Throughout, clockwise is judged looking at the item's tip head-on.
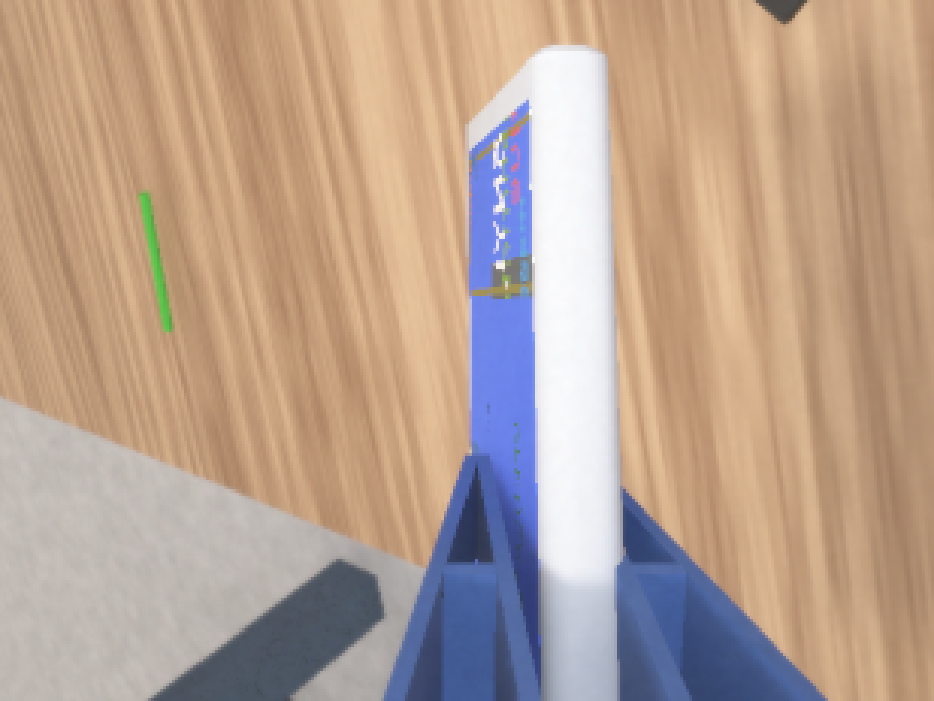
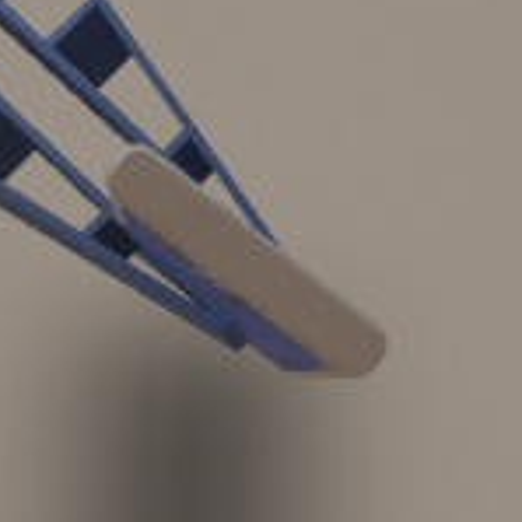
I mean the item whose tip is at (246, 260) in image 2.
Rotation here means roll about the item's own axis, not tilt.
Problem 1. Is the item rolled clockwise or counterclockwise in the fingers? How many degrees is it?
6.7 degrees counterclockwise
